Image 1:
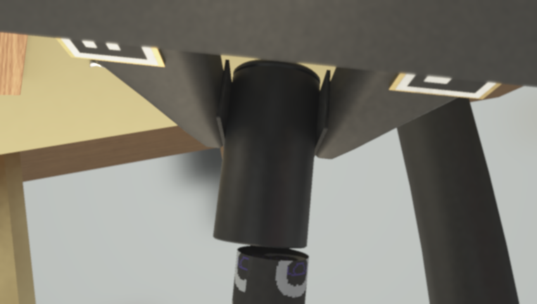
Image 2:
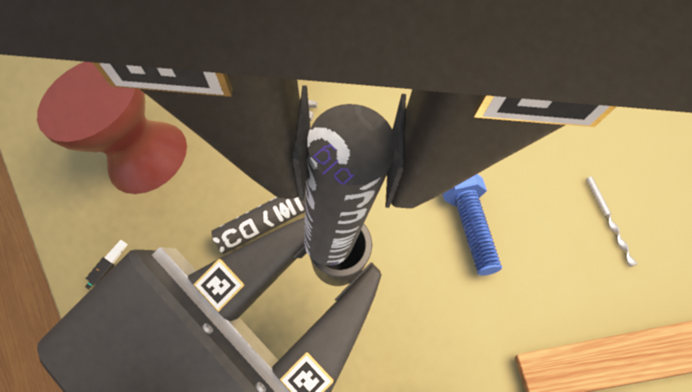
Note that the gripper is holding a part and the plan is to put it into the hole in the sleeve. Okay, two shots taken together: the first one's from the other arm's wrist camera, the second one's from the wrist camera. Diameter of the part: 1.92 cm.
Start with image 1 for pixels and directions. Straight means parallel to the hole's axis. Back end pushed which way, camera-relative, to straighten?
Toward the camera.
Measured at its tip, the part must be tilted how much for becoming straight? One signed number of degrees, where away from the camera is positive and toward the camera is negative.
+5°
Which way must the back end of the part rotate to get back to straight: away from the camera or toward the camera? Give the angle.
Toward the camera, 5°
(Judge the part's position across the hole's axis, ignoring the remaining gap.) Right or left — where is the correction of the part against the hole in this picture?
Left
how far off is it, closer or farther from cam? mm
closer, 3 mm
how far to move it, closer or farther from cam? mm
farther, 3 mm
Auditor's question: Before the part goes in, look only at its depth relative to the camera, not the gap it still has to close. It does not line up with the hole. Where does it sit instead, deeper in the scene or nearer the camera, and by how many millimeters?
Nearer the camera, 3 mm
